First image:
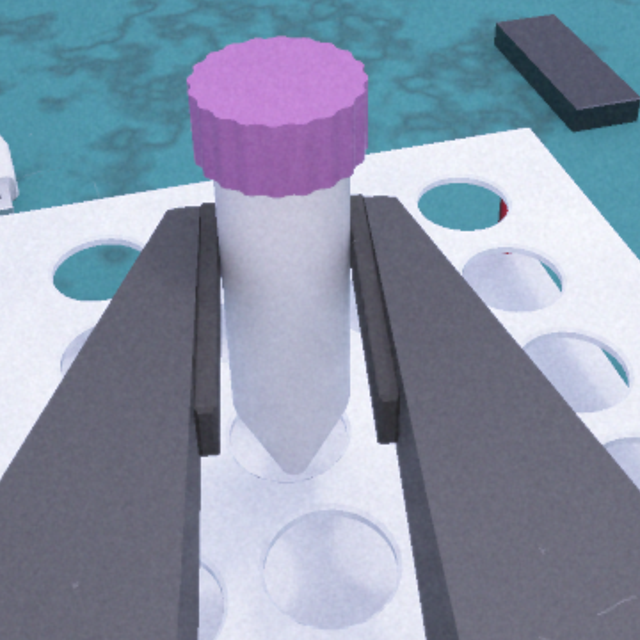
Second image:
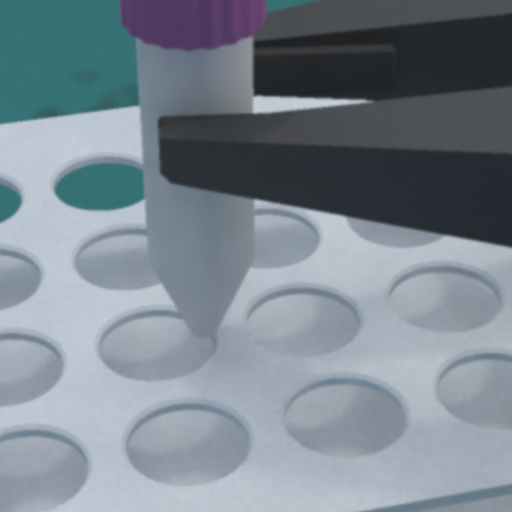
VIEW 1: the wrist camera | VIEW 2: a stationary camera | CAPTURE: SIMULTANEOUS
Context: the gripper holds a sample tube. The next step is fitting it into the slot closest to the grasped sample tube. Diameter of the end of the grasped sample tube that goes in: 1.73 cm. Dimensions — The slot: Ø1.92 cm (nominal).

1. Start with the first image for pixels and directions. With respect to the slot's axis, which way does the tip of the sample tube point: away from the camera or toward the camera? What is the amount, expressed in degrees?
0°

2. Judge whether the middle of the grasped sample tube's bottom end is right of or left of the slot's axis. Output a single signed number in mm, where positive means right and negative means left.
0.7

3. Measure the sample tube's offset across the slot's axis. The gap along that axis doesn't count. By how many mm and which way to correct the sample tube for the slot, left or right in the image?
0.7 mm left

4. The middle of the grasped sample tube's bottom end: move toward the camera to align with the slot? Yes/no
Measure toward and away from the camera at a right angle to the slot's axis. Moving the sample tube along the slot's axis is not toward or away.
No

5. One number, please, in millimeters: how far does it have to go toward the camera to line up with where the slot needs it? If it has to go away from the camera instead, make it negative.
-8.0 mm
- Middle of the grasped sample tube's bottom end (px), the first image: (294, 463)
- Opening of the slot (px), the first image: (288, 431)
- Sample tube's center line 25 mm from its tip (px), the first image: (289, 345)
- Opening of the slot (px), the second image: (156, 341)
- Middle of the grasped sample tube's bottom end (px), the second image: (203, 330)
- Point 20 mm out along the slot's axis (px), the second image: (150, 243)
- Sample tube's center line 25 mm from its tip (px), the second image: (199, 204)
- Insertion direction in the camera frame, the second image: [0.01, 0.83, 0.55]
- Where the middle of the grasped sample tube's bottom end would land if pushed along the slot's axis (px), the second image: (204, 337)
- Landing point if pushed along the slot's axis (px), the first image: (294, 470)
